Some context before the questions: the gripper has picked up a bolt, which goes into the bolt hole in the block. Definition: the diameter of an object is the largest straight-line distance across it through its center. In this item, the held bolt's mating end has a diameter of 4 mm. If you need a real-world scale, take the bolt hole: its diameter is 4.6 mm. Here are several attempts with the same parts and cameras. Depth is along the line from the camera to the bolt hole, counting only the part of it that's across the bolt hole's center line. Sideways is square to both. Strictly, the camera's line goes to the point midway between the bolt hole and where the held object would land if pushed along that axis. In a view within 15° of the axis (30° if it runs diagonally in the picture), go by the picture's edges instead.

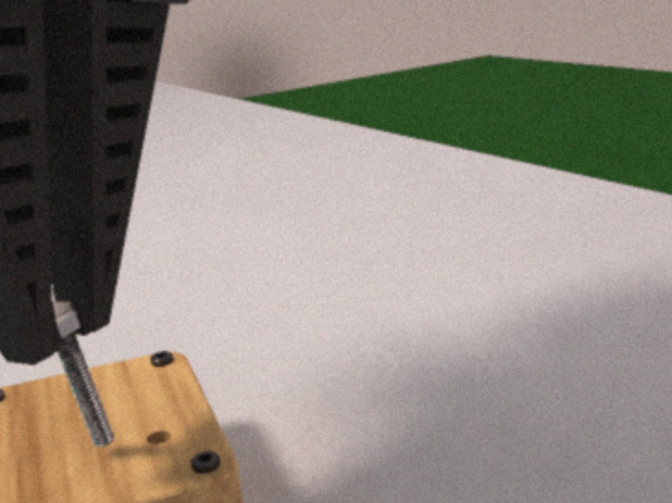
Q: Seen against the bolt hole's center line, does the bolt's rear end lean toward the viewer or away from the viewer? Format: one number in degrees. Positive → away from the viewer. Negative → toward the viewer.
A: -6.6

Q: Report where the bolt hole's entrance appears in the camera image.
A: (158, 437)

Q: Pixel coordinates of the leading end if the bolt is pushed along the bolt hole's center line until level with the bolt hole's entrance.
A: (107, 453)

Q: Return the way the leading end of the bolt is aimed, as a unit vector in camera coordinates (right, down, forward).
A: [0.11, 0.80, 0.59]

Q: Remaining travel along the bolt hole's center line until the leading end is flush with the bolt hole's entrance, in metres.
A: 0.0029 m

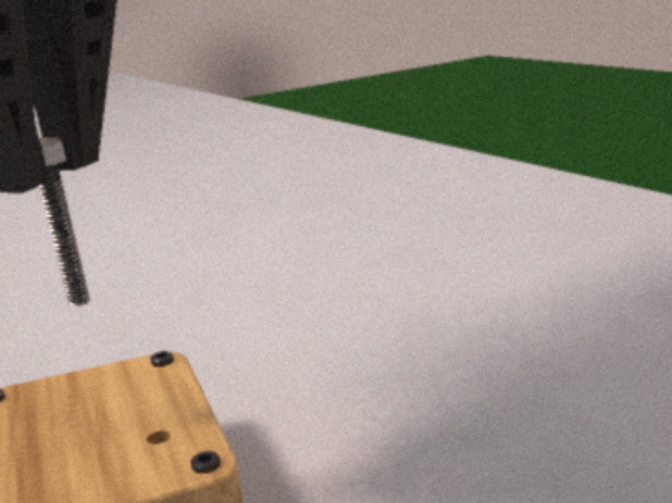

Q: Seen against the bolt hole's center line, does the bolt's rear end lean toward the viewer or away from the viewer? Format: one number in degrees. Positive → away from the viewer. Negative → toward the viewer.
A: 0.1

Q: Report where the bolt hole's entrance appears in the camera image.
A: (158, 437)

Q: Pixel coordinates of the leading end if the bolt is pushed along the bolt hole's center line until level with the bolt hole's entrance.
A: (110, 431)

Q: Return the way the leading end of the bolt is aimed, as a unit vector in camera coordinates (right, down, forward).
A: [0.06, 0.88, 0.47]

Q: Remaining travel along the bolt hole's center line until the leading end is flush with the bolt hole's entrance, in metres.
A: 0.0272 m

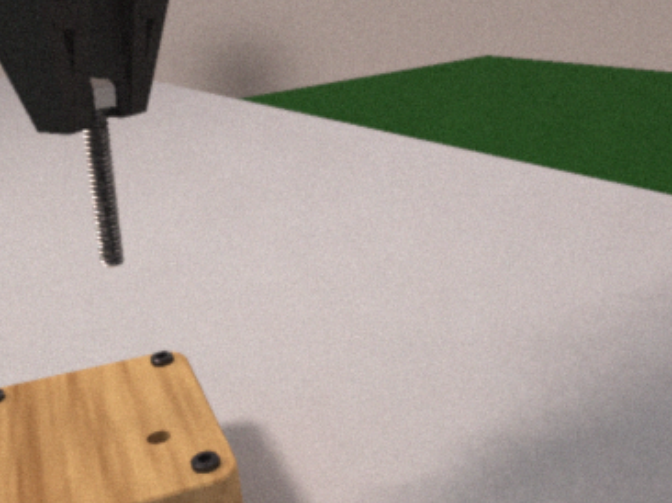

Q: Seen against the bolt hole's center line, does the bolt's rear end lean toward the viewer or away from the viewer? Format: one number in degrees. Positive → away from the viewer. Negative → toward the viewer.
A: -2.6

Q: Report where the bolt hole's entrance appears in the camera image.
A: (158, 437)

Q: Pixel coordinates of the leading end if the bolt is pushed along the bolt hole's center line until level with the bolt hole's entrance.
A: (152, 449)

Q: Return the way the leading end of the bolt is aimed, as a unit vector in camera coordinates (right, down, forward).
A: [-0.03, 0.87, 0.49]

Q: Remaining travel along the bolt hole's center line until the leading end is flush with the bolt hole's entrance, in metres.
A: 0.0368 m

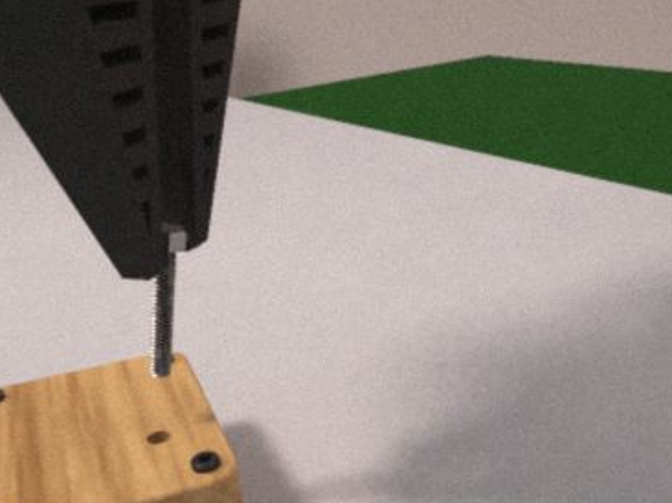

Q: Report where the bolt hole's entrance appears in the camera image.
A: (158, 437)

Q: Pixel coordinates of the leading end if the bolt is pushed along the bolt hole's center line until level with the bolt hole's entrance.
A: (170, 424)

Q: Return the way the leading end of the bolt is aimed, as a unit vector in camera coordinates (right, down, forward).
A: [-0.14, 0.89, 0.43]

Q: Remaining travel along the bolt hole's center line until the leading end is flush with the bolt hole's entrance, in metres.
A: 0.0113 m

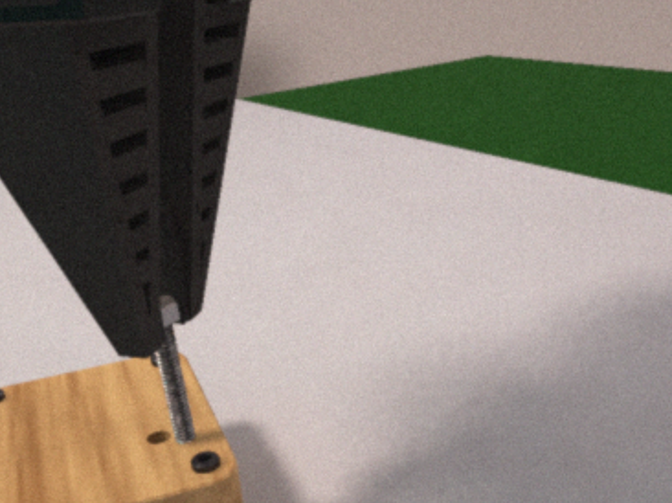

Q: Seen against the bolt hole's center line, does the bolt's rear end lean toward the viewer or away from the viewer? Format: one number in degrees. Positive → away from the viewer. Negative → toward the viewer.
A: -1.4

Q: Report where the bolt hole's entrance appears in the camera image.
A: (158, 437)

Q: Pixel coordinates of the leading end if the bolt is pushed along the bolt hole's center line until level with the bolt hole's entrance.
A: (186, 440)

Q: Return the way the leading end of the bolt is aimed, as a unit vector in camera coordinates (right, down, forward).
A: [0.08, 0.86, 0.50]

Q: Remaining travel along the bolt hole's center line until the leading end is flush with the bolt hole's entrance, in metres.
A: 0.0004 m

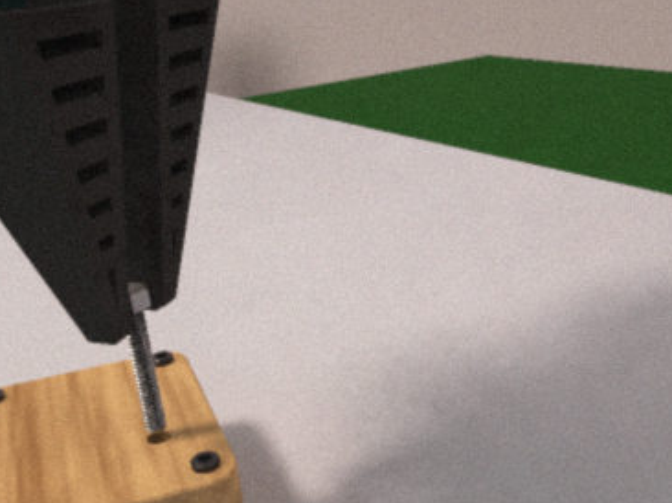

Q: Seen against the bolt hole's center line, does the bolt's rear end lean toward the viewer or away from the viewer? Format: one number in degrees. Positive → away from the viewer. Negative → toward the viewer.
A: 0.0

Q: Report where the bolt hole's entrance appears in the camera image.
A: (158, 437)

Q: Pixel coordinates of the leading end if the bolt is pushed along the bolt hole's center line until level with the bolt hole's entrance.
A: (158, 437)

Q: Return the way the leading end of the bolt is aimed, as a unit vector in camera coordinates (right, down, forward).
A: [0.06, 0.88, 0.47]

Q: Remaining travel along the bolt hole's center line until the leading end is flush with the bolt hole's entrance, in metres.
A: 0.0022 m

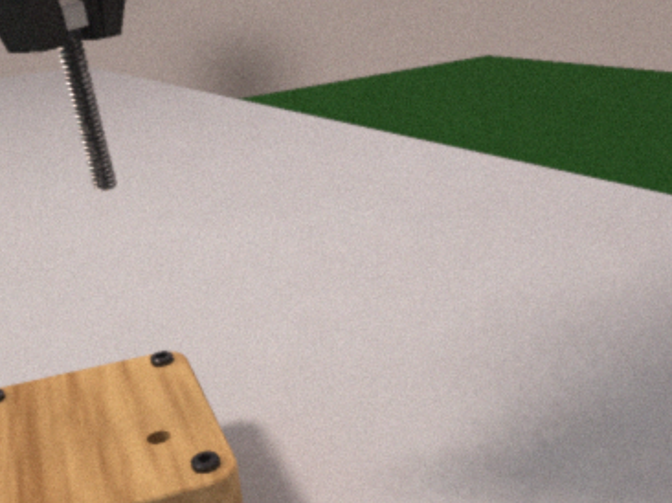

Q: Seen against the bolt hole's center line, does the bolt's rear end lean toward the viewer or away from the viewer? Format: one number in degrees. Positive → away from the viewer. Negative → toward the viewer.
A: -6.8

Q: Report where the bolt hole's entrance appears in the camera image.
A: (158, 437)

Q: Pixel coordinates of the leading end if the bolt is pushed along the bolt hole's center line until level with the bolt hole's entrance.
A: (156, 428)

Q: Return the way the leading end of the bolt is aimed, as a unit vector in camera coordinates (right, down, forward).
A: [0.06, 0.81, 0.58]

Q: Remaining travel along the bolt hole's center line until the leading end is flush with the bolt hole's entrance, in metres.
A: 0.0474 m

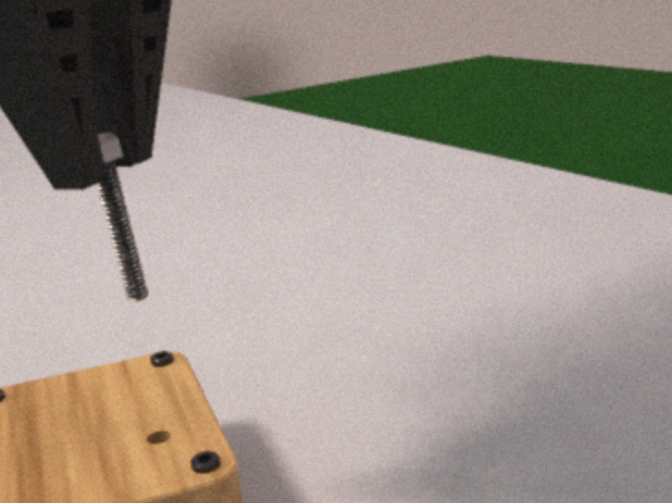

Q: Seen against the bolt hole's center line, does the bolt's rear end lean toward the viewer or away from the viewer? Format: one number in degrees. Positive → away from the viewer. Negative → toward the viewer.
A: -1.4

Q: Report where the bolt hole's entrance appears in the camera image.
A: (158, 437)

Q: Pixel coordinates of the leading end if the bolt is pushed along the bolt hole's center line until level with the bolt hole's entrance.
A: (164, 427)

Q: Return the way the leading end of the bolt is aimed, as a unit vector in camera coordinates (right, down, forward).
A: [0.10, 0.86, 0.51]

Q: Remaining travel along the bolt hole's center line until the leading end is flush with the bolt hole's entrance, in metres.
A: 0.0273 m
